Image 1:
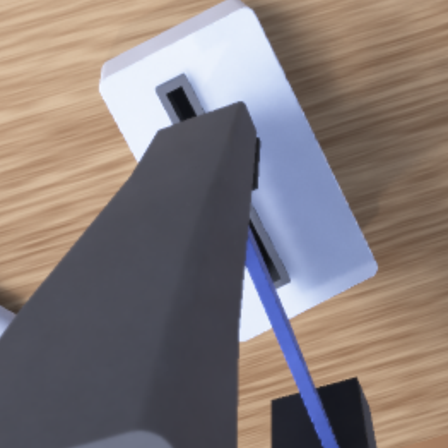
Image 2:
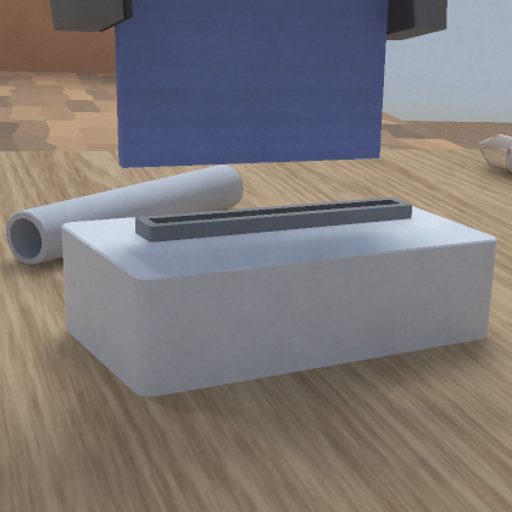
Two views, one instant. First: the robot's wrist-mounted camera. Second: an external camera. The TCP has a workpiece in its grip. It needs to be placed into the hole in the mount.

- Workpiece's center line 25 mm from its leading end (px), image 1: (259, 270)
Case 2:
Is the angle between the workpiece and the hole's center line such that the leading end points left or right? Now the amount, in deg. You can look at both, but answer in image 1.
0 degrees
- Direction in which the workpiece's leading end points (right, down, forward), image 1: [-0.08, -0.17, 0.98]
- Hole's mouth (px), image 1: (225, 188)
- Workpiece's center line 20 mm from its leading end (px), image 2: (258, 69)
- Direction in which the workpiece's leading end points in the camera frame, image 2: [-0.06, 0.94, 0.35]
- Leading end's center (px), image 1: (243, 226)
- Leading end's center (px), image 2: (256, 162)
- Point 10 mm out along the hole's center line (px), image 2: (283, 167)
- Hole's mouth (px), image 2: (282, 210)
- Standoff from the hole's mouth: 11.6 mm
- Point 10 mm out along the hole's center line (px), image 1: (229, 202)
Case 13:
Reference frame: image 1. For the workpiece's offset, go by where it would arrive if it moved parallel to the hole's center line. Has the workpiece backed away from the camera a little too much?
Yes
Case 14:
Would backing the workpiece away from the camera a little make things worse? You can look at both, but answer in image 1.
Yes
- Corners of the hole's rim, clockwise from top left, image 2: (147, 218), (390, 199), (401, 203), (156, 223)
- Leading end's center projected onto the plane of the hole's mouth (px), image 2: (255, 213)
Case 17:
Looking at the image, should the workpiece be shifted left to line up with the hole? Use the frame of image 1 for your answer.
Yes
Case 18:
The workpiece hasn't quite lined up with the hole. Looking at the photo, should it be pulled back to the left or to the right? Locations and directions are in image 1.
It should be pulled back to the left.
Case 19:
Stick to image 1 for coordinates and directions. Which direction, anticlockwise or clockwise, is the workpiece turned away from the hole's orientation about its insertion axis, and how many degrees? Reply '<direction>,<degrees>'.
clockwise,4
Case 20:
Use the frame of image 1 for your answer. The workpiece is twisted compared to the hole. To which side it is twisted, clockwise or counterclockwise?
Clockwise
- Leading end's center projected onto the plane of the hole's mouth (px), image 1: (237, 209)
